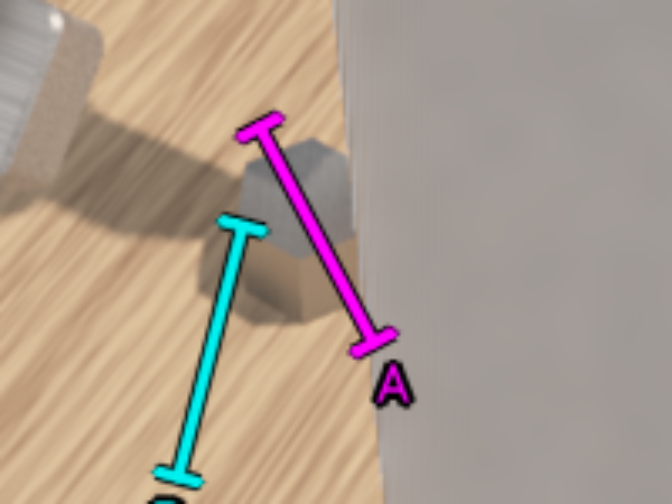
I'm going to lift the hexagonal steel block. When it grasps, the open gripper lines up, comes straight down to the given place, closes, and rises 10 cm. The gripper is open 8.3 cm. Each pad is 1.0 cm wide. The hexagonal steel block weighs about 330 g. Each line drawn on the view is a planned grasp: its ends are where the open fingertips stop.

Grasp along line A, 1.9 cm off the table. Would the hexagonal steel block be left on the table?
No.
